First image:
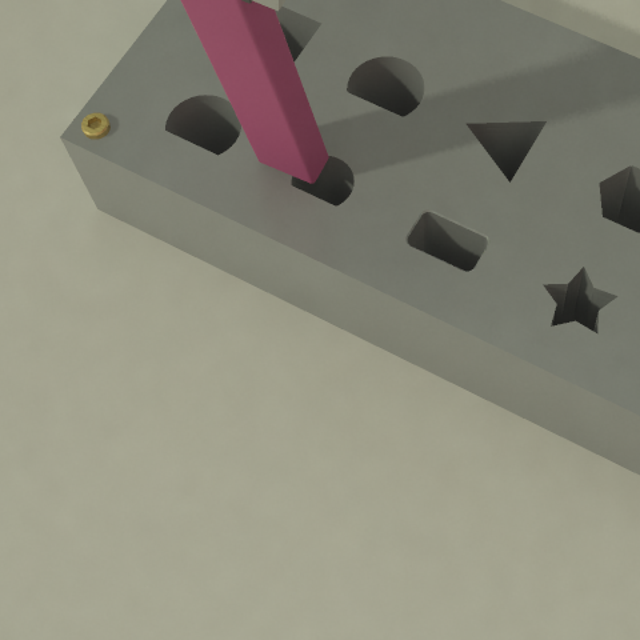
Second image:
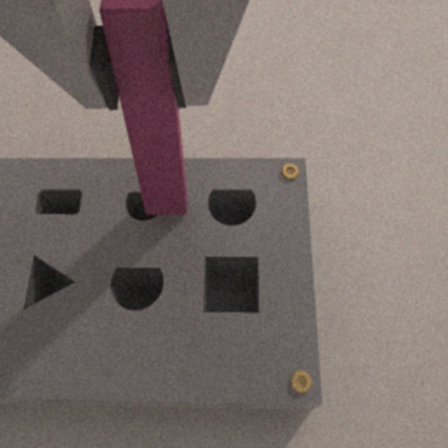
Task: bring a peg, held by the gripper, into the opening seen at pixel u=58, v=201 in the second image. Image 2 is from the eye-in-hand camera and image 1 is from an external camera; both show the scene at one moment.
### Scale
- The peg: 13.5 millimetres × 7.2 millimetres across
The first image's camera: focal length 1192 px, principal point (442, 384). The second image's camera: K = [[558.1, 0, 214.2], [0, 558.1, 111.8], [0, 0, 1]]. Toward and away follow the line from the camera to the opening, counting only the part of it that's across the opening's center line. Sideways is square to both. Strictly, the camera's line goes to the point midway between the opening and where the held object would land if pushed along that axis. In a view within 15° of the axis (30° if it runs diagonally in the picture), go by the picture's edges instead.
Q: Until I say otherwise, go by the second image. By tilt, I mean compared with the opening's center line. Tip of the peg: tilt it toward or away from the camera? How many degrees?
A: Away, 4°
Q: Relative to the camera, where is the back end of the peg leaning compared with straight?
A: Away from the camera
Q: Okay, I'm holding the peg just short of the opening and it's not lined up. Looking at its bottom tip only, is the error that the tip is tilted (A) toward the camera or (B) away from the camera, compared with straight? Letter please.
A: A
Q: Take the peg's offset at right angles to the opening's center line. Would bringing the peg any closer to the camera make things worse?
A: Yes
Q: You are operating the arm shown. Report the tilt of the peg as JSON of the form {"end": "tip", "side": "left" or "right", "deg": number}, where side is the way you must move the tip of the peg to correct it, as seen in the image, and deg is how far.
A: {"end": "tip", "side": "right", "deg": 5}
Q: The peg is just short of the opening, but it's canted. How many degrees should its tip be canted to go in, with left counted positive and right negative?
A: -5°
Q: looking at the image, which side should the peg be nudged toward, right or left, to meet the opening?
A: left
